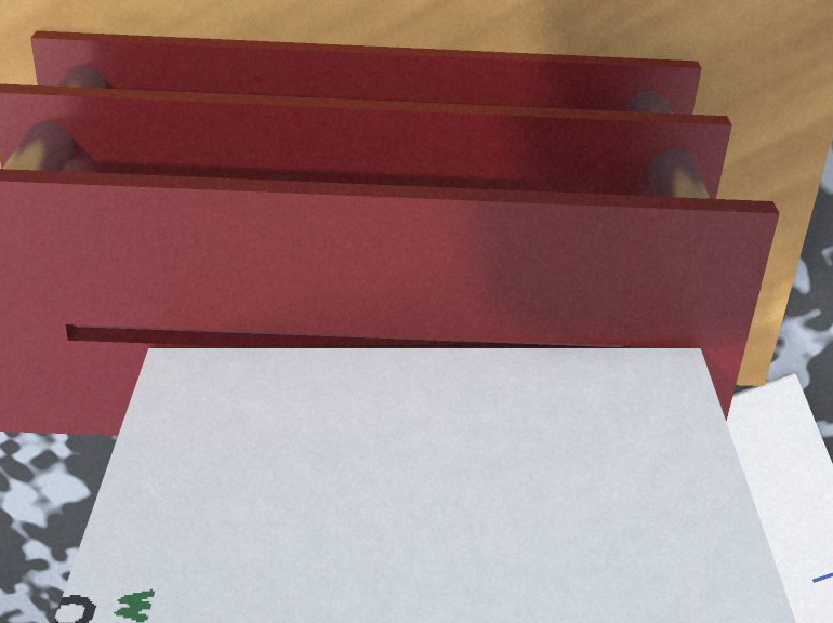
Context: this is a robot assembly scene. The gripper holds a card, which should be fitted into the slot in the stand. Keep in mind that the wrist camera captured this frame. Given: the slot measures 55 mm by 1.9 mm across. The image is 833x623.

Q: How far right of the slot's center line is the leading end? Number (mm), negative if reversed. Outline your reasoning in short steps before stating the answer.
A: Leading end at (424, 350), slot at (349, 343)
Gap along the axis ≈ 0.3 mm
Pushed straight in, it lands at (424, 348)
Its miss has a component of 75.2 px right
Scale that way ≈ 10.18 px/mm
Offset = 75.2 / 10.18 = 7.4 mm
Answer: 7.4

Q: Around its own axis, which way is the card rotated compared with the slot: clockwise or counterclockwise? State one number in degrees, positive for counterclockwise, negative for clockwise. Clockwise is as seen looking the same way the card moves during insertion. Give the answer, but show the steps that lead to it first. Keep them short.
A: Across its leading end, its midline runs from (163, 350) to (685, 350)
Matched to the slot, that would run from (162, 339) to (683, 361)
So it's rolled about 3° counterclockwise
Answer: 3

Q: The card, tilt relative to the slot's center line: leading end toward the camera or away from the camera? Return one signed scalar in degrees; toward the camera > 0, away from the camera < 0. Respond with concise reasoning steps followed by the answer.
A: Leading end at (424, 350)
30 mm back along its center line: (424, 579)
If it were straight, that would be at (426, 582)
The difference has a component of 2.4 px toward the camera
At about 9.13 px/mm, that's 2.4 / 9.13 = 0.3 mm
Its rear end leans asin(0.3 / 30) = 1° that way, so its leading end points away from the camera
Answer: -1
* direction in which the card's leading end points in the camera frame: [0.00, -0.55, 0.83]
